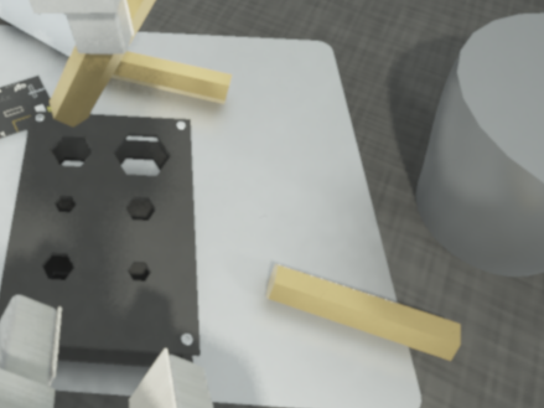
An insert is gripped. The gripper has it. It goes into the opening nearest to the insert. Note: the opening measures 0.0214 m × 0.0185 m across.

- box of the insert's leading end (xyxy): [50, 93, 87, 126]
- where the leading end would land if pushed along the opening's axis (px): [71, 147]
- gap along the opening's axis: 30.4 mm
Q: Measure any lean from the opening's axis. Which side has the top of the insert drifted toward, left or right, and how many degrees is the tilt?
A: Right, 19°
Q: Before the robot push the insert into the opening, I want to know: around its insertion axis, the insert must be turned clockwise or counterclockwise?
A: Counterclockwise
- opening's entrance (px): [71, 149]
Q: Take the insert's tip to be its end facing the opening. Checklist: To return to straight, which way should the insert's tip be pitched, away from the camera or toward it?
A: The tip should be pitched 5° toward the camera.
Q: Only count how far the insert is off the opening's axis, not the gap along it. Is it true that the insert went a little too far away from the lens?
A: Yes
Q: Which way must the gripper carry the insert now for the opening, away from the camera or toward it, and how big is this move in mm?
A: Toward the camera, 1.4 mm.
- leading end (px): [68, 109]
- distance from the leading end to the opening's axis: 1.5 mm
